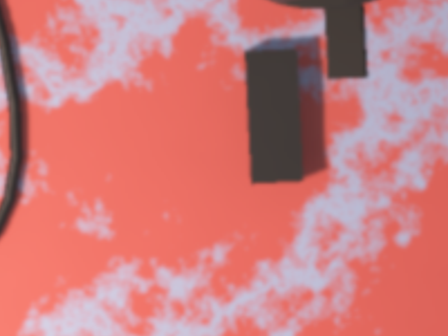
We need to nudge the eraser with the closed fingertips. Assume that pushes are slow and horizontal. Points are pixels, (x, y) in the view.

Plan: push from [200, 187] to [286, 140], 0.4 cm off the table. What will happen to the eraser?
It slides, and turns counterclockwise by about 40° (seen from above).

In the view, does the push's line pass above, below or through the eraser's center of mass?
Below it

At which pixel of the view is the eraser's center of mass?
[273, 115]
